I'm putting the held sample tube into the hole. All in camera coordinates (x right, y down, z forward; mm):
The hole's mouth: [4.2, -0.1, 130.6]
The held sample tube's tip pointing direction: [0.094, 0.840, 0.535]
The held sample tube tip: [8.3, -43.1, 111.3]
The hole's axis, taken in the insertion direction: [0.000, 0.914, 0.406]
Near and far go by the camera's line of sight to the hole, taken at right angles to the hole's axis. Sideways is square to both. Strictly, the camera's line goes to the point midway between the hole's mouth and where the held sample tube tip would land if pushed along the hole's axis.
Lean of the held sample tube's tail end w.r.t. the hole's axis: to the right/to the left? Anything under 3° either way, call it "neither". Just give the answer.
Left

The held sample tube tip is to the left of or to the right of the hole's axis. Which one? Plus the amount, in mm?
4 mm right

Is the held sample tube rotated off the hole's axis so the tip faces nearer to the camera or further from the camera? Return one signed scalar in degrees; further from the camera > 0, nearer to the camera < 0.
9
